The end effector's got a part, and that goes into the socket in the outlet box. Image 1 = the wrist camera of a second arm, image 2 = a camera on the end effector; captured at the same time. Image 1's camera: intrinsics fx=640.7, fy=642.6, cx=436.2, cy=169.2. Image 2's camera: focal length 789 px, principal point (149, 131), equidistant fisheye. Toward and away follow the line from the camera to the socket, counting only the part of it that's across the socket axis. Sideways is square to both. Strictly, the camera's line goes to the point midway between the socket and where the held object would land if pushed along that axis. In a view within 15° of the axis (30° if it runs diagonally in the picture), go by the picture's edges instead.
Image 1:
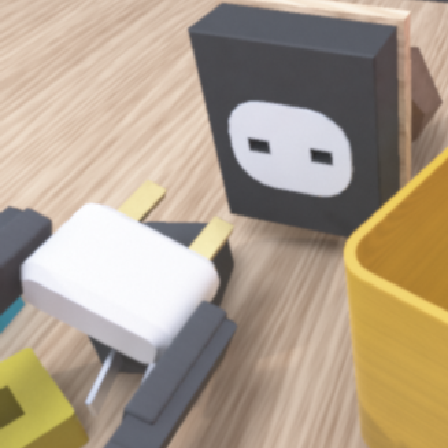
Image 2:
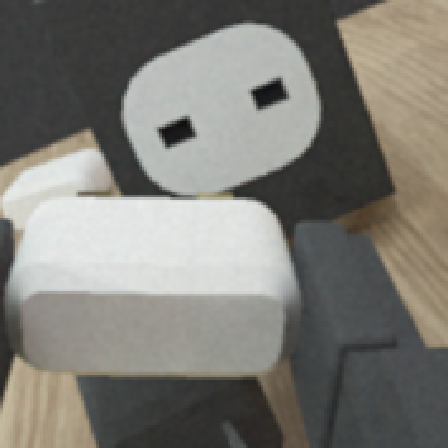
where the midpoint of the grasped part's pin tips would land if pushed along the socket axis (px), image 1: (242, 146)
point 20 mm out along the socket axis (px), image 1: (261, 188)

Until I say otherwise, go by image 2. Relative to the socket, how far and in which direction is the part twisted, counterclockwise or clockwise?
It's twisted 24° clockwise.

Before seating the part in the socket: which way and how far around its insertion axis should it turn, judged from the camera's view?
counterclockwise 24°
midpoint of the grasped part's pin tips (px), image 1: (191, 205)
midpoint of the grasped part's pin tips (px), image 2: (154, 201)
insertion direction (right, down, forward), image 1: [0.25, -0.58, 0.77]

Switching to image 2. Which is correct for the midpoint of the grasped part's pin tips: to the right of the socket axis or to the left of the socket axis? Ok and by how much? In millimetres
16.2 mm left

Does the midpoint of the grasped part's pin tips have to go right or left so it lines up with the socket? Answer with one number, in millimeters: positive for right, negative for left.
16.2
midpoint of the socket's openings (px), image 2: (223, 113)

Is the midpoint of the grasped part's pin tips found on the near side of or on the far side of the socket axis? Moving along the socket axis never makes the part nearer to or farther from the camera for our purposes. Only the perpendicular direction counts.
far side

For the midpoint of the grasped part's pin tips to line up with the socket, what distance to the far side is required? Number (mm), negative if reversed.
-5.8
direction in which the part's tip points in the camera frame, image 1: [0.28, -0.61, 0.75]
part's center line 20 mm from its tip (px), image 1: (149, 253)
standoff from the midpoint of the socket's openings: 31.3 mm

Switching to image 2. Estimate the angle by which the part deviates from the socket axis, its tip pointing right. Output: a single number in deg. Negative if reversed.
1
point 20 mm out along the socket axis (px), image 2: (231, 140)
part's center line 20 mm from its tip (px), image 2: (153, 251)
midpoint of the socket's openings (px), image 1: (289, 151)
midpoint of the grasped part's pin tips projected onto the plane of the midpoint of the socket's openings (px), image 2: (154, 149)

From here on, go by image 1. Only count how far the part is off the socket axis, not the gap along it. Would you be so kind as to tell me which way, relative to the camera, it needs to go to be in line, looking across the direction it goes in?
Toward the camera

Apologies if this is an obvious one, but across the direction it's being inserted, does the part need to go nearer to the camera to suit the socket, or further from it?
nearer
